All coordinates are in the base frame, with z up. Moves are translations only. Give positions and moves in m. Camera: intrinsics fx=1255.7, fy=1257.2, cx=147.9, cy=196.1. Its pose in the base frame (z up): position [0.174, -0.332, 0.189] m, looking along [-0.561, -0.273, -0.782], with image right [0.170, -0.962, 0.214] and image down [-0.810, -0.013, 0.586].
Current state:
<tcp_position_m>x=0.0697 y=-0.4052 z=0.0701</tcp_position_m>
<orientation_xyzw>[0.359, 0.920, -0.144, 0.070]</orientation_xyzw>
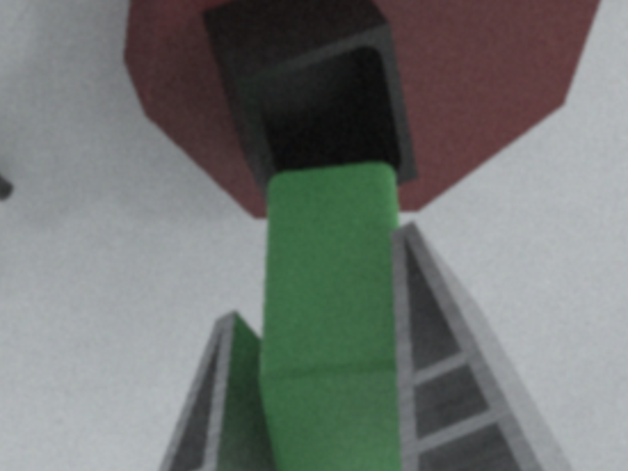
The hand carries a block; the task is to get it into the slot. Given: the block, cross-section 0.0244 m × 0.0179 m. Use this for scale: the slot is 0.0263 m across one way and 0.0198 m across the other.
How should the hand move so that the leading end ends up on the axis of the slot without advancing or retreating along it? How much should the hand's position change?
x=0.0089 y=-0.0013 z=0.0000
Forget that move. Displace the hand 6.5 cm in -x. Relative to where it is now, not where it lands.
x=-0.0650 y=0.0000 z=0.0000
